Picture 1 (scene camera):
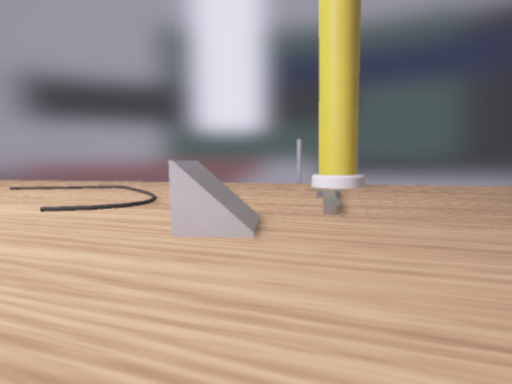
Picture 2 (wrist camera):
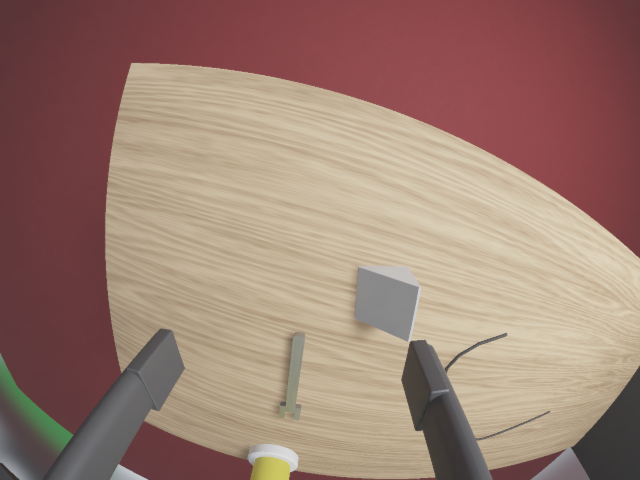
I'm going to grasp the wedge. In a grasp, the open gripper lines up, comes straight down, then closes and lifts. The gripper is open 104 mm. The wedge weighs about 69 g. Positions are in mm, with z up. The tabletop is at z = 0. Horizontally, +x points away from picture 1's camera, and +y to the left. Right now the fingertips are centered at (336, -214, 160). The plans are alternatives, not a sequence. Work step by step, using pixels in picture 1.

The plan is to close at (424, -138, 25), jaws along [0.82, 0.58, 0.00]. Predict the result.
Open fingertips: (189, 184) and (253, 192)
Their height above the table: 25 mm
Way in: clear.
The fingers overlap it by 19 mm from their tips.
They meet a corner or a slope.
That's too steep for friction to hold.
Answer: It slips out of the fingers as they lift.

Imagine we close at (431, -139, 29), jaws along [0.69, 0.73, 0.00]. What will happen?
Open fingertips: (181, 180) and (265, 184)
Their height above the table: 29 mm
Way in: clear.
The fingers overlap it by 8 mm from their tips.
They meet a corner or a slope.
That's too steep for friction to hold.
Answer: It slips out of the fingers as they lift.
